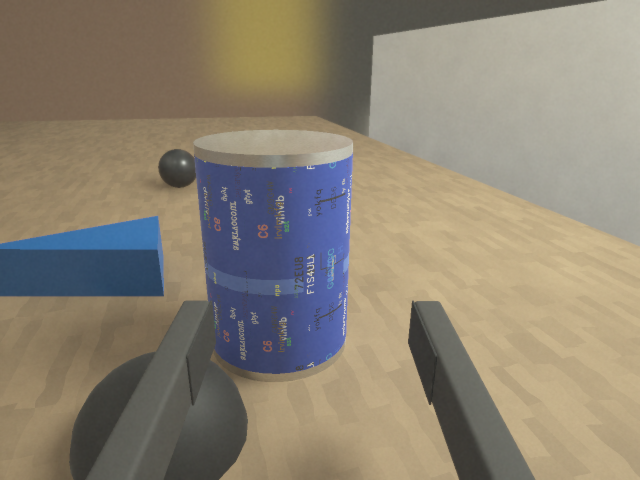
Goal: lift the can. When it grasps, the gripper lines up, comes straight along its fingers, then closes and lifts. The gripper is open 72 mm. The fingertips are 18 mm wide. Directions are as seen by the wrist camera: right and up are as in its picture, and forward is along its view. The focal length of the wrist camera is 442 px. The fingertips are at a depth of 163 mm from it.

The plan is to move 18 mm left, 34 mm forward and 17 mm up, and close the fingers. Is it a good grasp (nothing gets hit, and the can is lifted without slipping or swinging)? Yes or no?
No

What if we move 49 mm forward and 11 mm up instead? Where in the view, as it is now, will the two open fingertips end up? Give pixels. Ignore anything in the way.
[239, 280] and [388, 280]

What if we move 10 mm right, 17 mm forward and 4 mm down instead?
[249, 324] and [426, 325]
